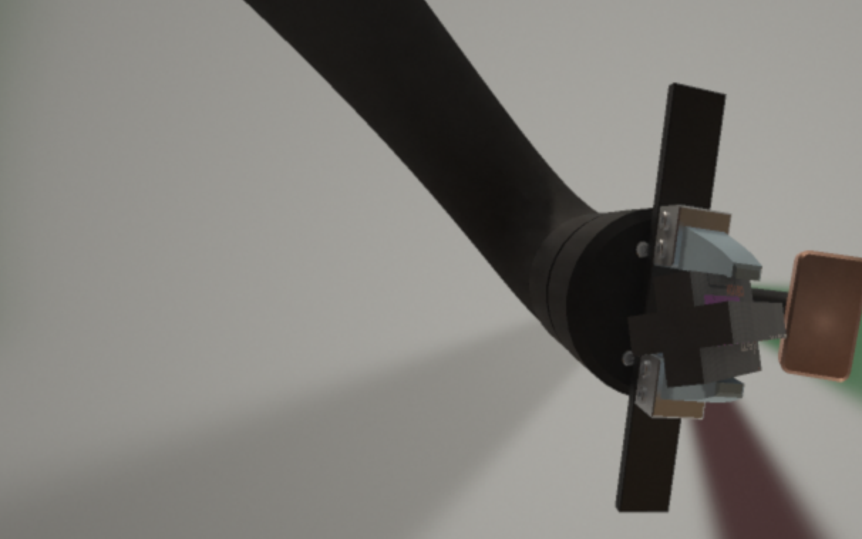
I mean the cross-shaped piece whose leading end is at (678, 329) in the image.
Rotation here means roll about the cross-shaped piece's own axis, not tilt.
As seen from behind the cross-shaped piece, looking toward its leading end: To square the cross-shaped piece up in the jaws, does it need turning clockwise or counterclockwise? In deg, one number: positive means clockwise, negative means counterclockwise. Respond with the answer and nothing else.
-17
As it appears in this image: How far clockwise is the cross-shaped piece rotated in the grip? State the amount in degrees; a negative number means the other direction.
-17
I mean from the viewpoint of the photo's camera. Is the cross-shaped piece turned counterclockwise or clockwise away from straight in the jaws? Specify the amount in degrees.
17° counterclockwise
